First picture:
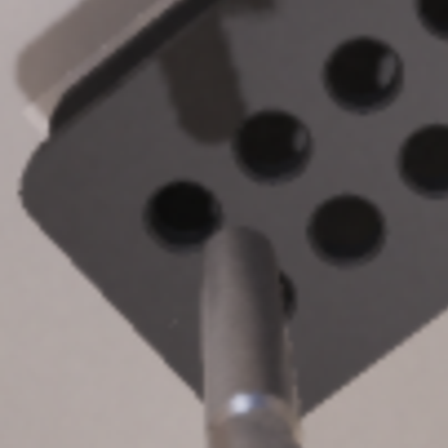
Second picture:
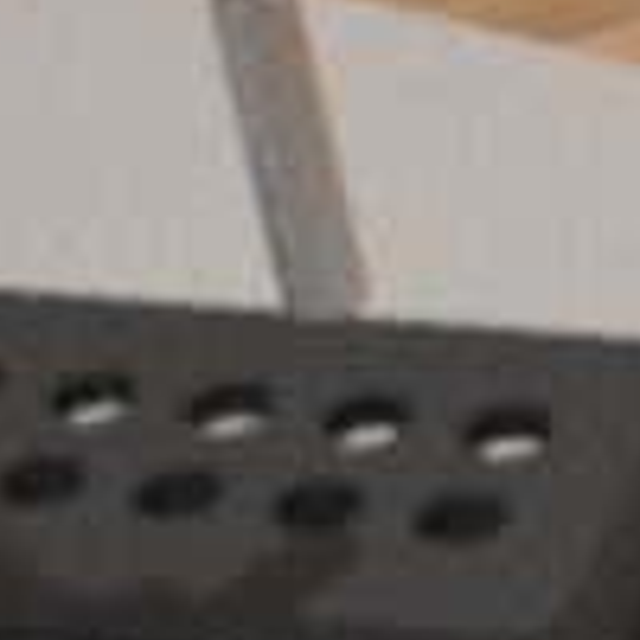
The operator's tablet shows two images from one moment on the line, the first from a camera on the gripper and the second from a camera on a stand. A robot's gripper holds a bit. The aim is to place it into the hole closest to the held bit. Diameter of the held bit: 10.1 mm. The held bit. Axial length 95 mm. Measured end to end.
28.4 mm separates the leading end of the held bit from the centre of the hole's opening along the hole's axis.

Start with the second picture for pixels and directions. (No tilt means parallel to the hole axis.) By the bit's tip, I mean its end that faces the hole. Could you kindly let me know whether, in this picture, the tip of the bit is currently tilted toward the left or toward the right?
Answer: The tip is tilted toward the right.
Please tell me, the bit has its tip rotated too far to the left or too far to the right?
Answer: Too far to the right.
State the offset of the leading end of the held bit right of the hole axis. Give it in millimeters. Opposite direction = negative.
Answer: 5.1
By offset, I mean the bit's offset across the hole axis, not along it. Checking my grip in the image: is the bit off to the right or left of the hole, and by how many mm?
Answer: Right, 5.1 mm
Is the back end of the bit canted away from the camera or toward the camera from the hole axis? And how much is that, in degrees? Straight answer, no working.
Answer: 4° away
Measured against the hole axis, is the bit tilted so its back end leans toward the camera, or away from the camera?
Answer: Away
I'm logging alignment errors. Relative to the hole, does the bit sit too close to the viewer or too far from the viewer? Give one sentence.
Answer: It sits too close to the viewer.
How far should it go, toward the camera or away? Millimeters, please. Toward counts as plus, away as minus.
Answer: -1.7 mm
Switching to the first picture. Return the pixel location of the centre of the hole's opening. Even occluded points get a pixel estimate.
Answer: [272, 147]
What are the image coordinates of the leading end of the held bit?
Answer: [238, 259]
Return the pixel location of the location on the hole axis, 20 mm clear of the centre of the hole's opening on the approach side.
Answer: [268, 204]
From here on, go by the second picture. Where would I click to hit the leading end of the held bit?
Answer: [328, 305]
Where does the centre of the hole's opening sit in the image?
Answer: [317, 501]
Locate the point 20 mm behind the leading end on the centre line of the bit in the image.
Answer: [292, 156]
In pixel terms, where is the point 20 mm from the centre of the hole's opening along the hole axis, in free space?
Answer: [294, 364]
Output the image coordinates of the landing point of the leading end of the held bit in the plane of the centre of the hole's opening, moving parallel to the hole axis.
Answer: [361, 502]
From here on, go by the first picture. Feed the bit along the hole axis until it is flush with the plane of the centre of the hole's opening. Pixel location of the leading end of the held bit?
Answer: [247, 170]
